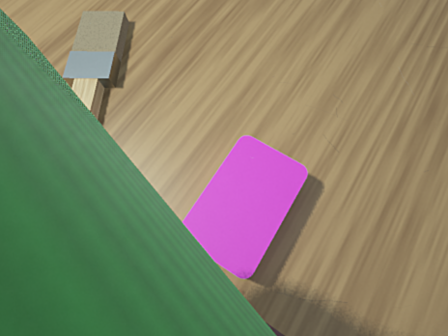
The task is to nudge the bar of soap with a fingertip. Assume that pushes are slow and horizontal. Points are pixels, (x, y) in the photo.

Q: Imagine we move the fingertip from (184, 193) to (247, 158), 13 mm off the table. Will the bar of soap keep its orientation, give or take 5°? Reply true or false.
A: false
